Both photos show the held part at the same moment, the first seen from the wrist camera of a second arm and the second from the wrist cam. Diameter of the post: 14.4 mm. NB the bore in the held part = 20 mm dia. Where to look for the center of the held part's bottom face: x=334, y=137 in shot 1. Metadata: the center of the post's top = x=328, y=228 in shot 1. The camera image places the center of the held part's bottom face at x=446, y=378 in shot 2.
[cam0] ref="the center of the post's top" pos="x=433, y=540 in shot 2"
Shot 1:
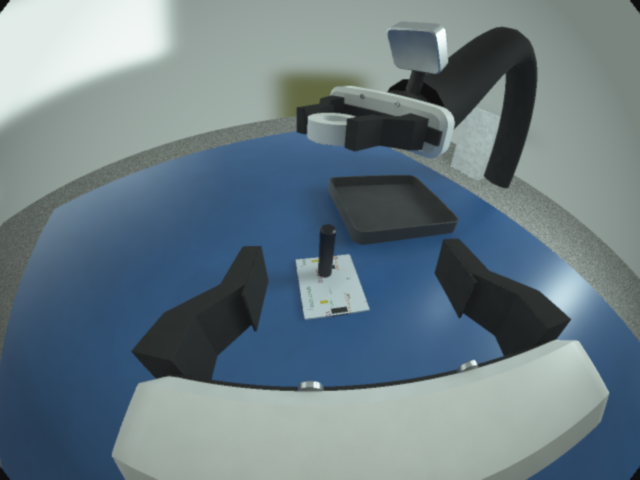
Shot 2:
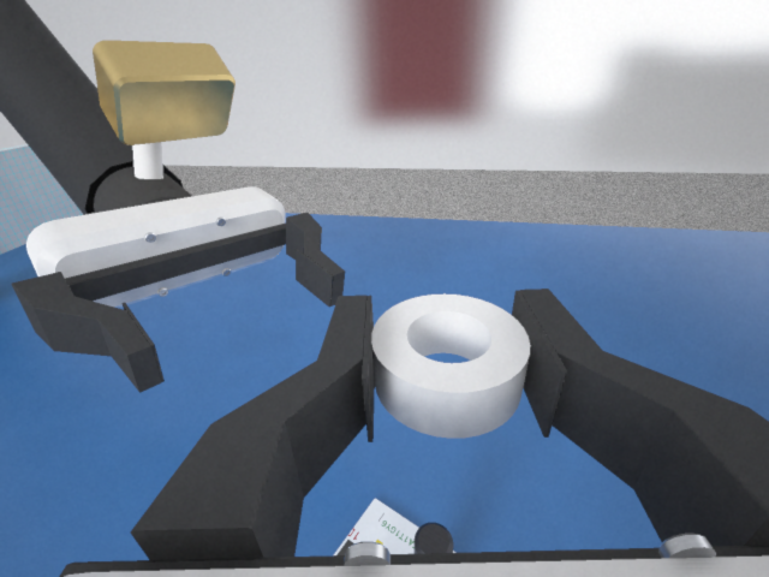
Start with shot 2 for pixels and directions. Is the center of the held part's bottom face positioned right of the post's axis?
Yes
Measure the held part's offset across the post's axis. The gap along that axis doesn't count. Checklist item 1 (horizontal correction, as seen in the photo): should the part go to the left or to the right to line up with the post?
Left
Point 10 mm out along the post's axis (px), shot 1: x=328, y=218
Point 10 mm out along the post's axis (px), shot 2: x=434, y=525
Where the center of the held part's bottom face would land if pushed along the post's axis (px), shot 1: x=327, y=227
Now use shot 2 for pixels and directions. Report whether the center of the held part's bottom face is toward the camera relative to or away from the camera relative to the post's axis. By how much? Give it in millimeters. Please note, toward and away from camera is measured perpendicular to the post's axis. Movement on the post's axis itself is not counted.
Toward, 0.1 mm
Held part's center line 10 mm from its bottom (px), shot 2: x=447, y=348
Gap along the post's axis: 80.3 mm
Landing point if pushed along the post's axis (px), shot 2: x=436, y=540
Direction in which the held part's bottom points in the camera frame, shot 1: [-0.04, 0.75, 0.66]
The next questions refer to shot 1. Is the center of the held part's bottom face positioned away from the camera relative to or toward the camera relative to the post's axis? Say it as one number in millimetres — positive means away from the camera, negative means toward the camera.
0.9
